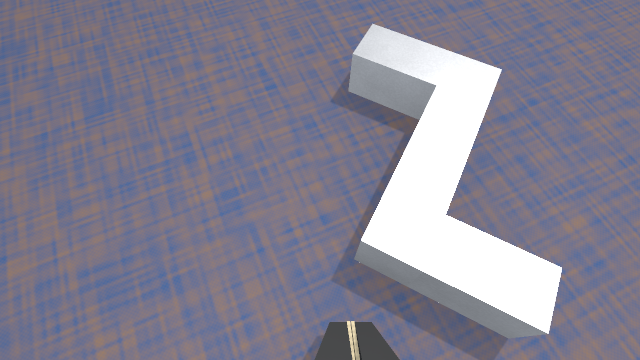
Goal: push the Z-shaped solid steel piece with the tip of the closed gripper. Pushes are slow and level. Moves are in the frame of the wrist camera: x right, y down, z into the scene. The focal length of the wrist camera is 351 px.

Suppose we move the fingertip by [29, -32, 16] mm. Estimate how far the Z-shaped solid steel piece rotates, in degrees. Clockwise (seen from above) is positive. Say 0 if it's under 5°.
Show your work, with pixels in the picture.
The push goes from [350, 328] to [429, 219].
In the picture, it goes mostly up.
The center of mass is at [431, 159]. Projected to the push's height, it's at [428, 164].
The push's line passes right of the center of mass.
Pushing up, right of the center of mass, turns it counterclockwise.
Answer: -10
